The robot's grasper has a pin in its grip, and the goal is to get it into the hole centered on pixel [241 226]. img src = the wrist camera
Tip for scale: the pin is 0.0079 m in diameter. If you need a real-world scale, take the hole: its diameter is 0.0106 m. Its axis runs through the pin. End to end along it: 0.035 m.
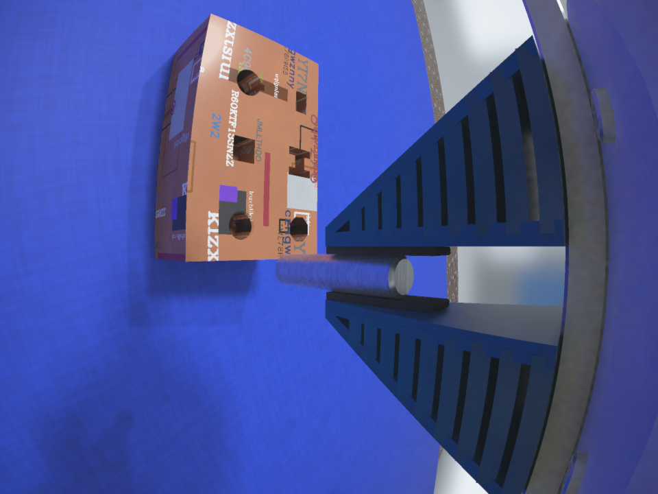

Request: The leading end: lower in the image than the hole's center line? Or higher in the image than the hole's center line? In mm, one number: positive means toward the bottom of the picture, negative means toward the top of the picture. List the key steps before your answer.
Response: Leading end at [286, 269], hole at [241, 226]
Gap along the axis ≈ 44.5 mm
Pushed straight in, it lands at [207, 262]
Its miss has a component of 36.1 px toward the bottom of the picture
Scale that way ≈ 2.66 px/mm
Offset = 36.1 / 2.66 = 13.6 mm
Answer: 13.6

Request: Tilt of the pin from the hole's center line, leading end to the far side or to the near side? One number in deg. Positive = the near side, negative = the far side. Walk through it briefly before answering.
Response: Leading end at [286, 269]
30 mm back along its center line: [381, 275]
If it were straight, that would be at [387, 276]
The difference has a component of 6.6 px to the near side
At about 2.79 px/mm, that's 6.6 / 2.79 = 2.4 mm
Its tail end leans asin(2.4 / 30) = 5° that way, so its leading end points to the far side
Answer: -5

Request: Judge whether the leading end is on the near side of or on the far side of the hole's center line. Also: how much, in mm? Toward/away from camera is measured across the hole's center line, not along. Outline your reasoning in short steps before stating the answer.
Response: Leading end at [286, 269], hole at [241, 226]
Gap along the axis ≈ 44.5 mm
Pushed straight in, it lands at [207, 262]
Its miss has a component of 35.1 px to the near side
Scale that way ≈ 2.27 px/mm
Offset = 35.1 / 2.27 = 15.5 mm
Answer: Near side, 15.5 mm

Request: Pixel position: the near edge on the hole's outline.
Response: [230, 225]

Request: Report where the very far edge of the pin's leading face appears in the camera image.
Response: [296, 268]

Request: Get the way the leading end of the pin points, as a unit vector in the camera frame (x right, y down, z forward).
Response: [-0.69, 0.01, 0.72]

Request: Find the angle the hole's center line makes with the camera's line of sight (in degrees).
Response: 33°

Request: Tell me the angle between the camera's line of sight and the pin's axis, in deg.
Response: 36°
